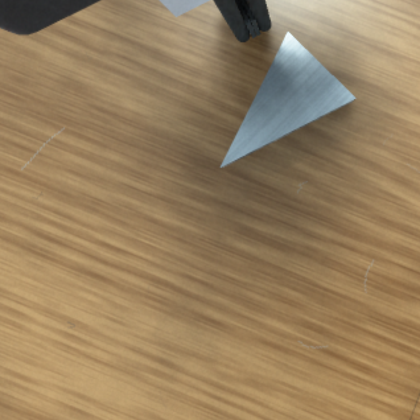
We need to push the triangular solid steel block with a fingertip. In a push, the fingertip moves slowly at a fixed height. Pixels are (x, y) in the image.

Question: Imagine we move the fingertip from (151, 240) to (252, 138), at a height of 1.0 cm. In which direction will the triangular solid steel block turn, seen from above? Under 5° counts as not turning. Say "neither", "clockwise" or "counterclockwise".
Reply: neither
